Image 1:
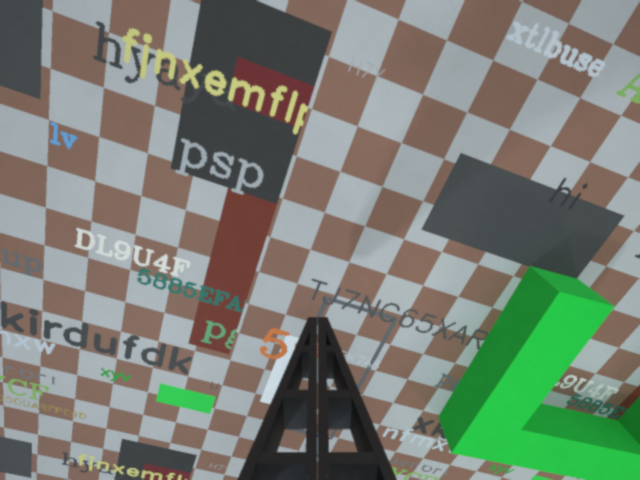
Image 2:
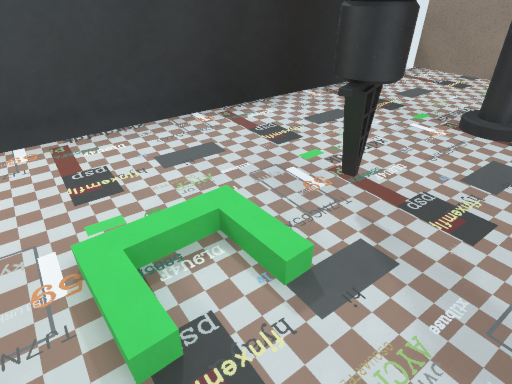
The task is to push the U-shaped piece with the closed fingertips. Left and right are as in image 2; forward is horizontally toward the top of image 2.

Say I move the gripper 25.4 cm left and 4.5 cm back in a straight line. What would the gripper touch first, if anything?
Nothing
